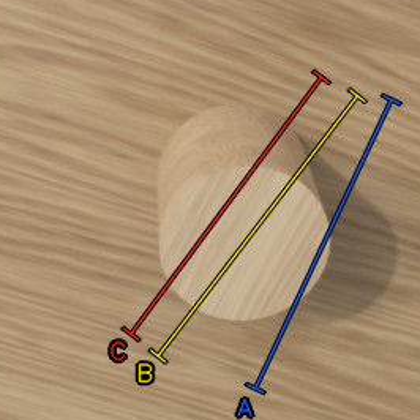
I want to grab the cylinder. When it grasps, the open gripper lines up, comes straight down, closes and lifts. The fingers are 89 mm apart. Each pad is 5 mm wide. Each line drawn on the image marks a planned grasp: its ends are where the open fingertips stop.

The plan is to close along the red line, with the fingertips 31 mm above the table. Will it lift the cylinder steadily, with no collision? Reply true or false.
true
